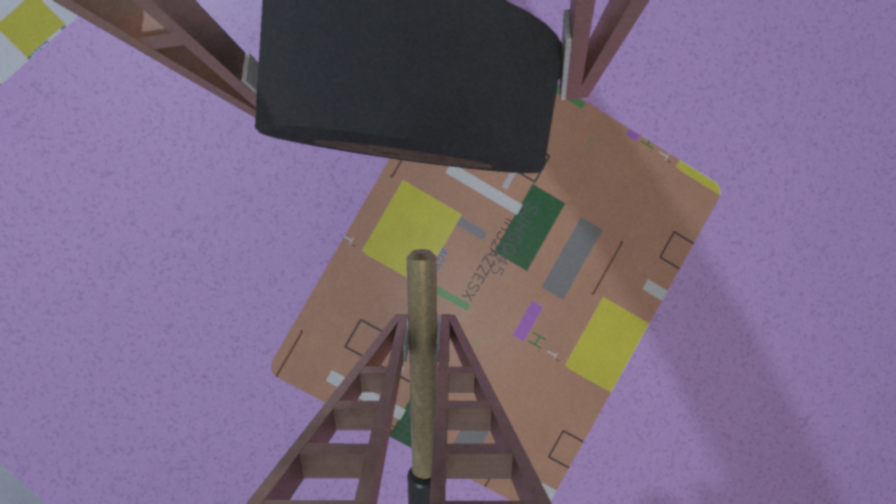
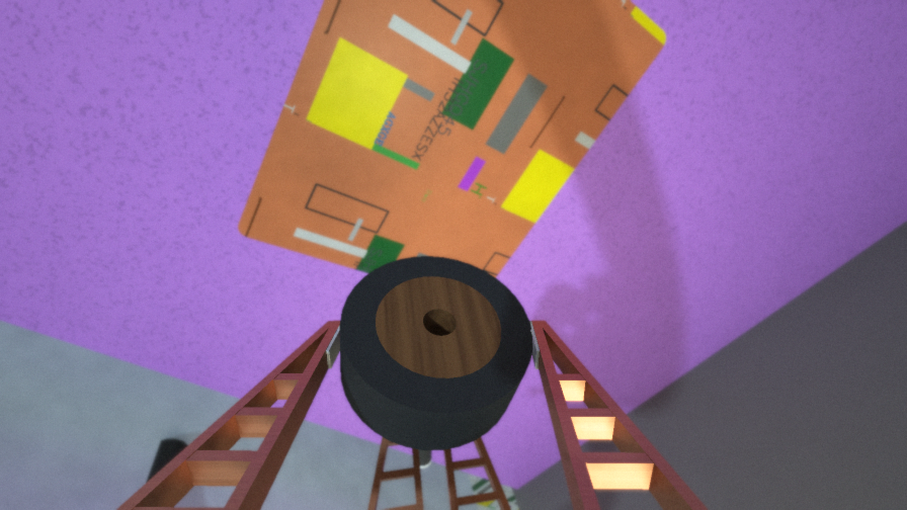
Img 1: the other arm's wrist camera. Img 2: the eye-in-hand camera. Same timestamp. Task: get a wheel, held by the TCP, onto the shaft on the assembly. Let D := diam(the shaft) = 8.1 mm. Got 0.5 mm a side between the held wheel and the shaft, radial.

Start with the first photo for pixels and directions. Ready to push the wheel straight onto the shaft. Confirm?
No. Tilt the wheel's back end 8° to the left and 4° toward the viewer, pivoting on its leading end. Move the wheel 0.32 cm to the right and 2.70 cm away from the viewer. Then guide it straight on.
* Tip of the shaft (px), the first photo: (421, 251)
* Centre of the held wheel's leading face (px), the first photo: (405, 155)
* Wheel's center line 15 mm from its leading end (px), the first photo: (414, 74)
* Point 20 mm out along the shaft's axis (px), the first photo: (419, 175)
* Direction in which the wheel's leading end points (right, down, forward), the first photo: [-0.13, 0.98, 0.15]
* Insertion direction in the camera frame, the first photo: [0.00, 0.97, 0.23]
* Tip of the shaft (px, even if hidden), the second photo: (422, 332)
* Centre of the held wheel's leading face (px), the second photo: (429, 364)
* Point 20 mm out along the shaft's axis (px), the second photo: (422, 302)
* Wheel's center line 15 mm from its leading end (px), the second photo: (436, 334)
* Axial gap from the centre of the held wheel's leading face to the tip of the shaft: 2.53 cm
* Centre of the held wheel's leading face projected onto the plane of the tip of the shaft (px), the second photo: (428, 399)
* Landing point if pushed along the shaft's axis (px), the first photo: (408, 281)
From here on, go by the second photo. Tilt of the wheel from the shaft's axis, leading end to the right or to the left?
Left
